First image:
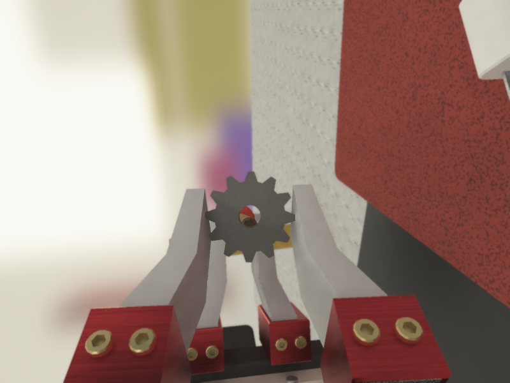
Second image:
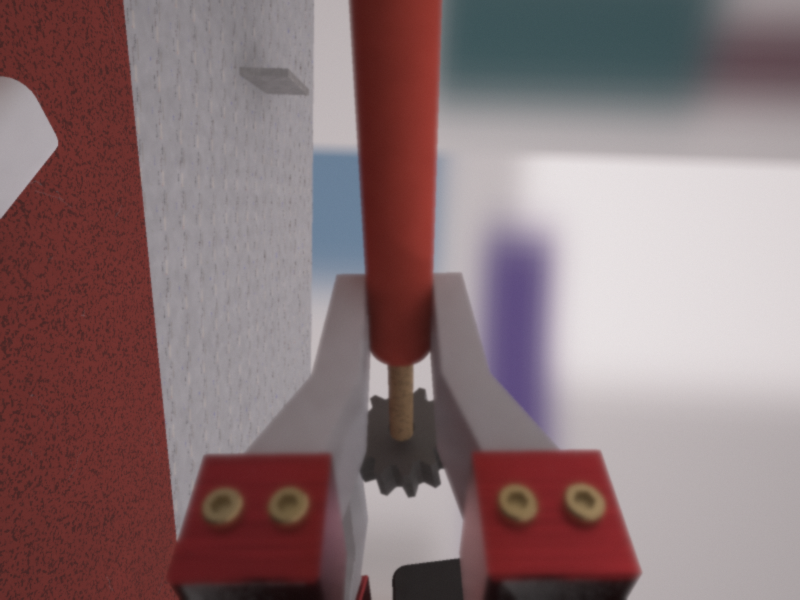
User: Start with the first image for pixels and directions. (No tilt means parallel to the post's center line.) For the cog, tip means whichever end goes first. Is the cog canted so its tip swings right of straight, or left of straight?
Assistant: Right

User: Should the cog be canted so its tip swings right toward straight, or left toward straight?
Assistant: Left

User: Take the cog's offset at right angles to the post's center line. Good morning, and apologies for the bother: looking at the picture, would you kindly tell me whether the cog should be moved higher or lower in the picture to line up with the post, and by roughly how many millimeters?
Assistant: Lower, by 3.5 mm

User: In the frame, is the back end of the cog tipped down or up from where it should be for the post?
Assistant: up
